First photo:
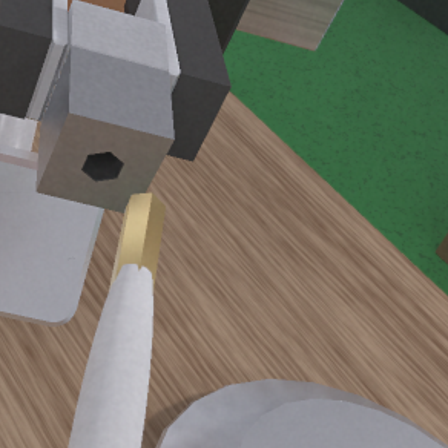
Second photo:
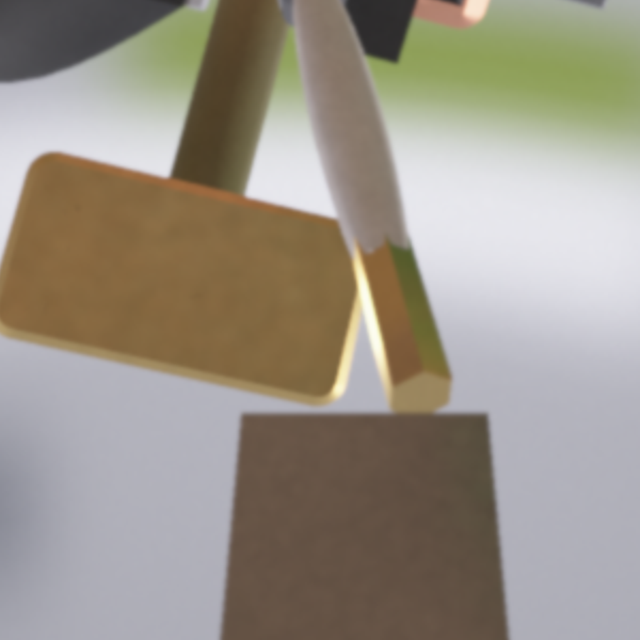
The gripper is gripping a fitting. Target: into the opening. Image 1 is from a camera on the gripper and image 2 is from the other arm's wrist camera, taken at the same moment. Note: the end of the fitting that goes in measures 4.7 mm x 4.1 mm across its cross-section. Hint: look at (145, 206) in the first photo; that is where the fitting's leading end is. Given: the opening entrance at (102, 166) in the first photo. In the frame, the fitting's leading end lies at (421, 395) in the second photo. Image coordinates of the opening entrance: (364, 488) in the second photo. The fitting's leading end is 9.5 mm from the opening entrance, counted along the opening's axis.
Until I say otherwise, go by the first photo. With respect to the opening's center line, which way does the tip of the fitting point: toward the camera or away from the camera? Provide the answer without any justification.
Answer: Away
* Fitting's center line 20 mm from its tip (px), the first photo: (123, 335)
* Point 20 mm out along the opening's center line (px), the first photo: (102, 293)
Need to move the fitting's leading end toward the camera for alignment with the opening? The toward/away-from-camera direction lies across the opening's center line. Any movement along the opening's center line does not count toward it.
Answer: No
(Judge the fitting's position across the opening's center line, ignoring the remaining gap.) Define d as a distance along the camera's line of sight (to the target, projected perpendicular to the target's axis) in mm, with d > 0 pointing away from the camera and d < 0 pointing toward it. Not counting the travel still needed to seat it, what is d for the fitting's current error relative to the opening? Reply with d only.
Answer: -2.6
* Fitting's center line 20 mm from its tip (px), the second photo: (367, 196)
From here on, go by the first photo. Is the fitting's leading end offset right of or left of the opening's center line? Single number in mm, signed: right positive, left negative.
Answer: 5.0
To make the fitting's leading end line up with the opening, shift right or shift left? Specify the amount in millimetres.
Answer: 5.0 mm left
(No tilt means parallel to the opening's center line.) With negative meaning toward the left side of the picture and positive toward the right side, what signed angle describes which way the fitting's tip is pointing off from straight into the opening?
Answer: +8°
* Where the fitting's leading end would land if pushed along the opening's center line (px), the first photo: (143, 149)
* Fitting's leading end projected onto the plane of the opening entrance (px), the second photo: (427, 530)
